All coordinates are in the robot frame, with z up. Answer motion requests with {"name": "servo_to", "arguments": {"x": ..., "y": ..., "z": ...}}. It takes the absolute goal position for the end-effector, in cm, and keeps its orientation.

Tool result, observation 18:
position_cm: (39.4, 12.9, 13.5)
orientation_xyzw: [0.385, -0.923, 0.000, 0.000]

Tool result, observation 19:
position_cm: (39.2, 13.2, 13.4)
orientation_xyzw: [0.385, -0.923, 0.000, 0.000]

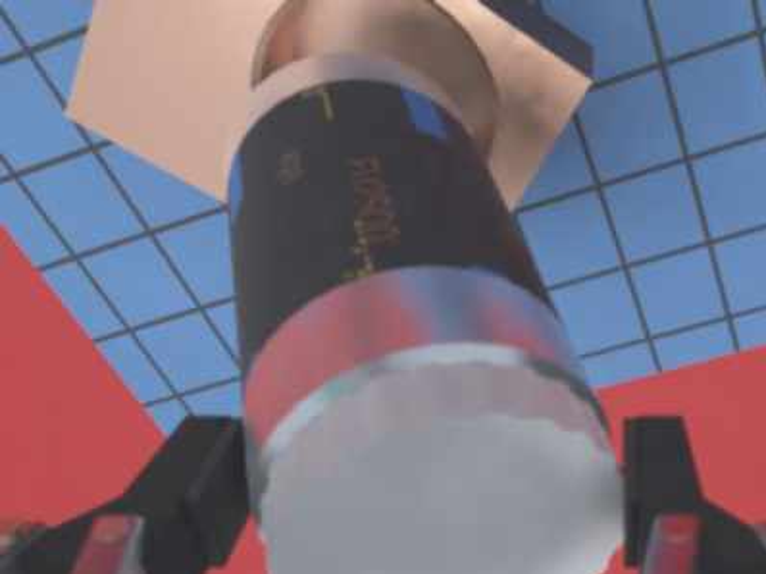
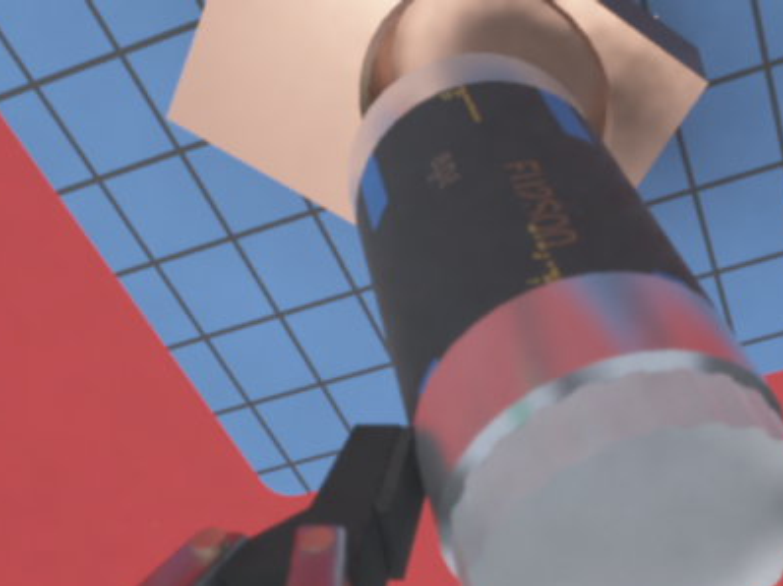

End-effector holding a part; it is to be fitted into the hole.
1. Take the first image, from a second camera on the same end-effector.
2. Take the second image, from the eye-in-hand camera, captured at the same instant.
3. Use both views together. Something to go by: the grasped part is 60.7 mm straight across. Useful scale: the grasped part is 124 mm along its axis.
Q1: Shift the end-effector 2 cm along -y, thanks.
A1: {"name": "servo_to", "arguments": {"x": 39.2, "y": 11.2, "z": 13.4}}
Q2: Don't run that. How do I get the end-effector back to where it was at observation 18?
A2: {"name": "servo_to", "arguments": {"x": 39.4, "y": 12.9, "z": 13.5}}
